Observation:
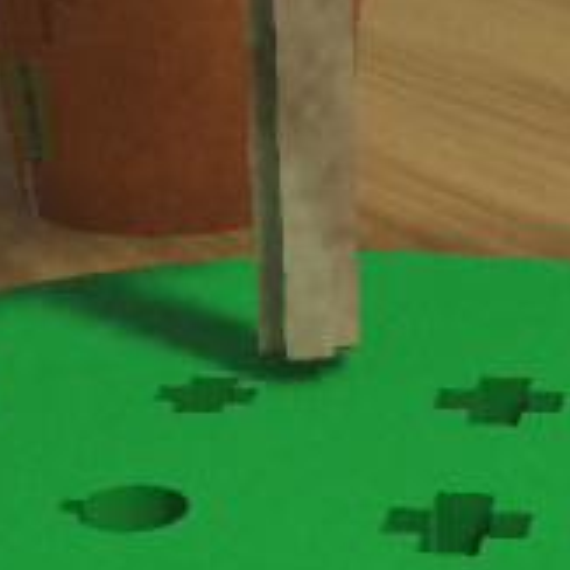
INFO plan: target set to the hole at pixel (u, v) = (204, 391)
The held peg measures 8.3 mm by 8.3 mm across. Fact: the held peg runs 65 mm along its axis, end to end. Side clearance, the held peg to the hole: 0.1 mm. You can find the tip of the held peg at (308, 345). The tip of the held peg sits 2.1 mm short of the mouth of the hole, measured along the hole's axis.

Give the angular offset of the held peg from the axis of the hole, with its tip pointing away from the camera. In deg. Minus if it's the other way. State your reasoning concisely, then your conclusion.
Tip at (308, 345)
20 mm back along its center line: (300, 107)
If it were straight, that would be at (300, 107)
The difference has a component of 0.1 px away from the camera
At about 3.4 px/mm, that's 0.1 / 3.4 = 0.0 mm
Its rear end leans asin(0.0 / 20) = 0° that way
Answer: 0
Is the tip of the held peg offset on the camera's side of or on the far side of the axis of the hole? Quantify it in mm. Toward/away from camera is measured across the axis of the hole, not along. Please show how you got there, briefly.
Tip at (308, 345), hole at (204, 391)
Gap along the axis ≈ 2.1 mm
Pushed straight in, it lands at (309, 369)
Its miss has a component of 15.6 px away from the camera
Scale that way ≈ 4.35 px/mm
Offset = 15.6 / 4.35 = 3.6 mm
Answer: 3.6 mm to the far side
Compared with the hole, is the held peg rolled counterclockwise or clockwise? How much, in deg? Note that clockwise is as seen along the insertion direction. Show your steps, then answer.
Across its tip, its midline runs from (264, 348) to (351, 343)
Matched to the hole, that would run from (265, 344) to (351, 346)
So it's rolled about 14° counterclockwise
Answer: 14 degrees counterclockwise
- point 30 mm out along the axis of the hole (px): (183, 24)
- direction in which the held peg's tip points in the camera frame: [0.06, 0.85, 0.53]
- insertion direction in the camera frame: [0.07, 0.85, 0.53]
